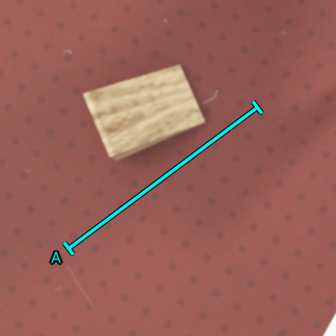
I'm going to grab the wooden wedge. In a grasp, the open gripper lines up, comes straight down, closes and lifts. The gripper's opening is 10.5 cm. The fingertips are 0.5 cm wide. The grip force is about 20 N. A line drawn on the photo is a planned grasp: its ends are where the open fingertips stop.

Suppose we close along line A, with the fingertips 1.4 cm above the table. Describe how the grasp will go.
The fingers miss it, and close on air.
